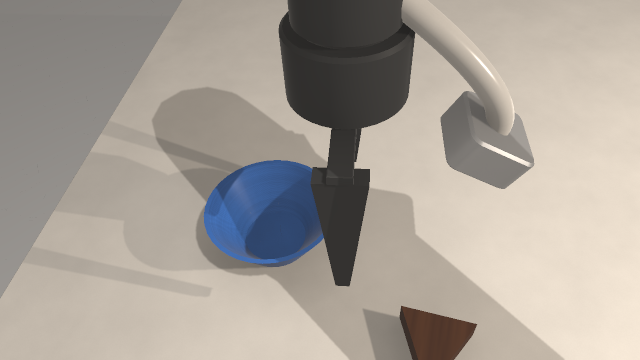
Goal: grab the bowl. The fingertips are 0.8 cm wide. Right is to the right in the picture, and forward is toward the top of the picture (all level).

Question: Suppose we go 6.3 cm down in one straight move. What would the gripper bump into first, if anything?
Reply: The table
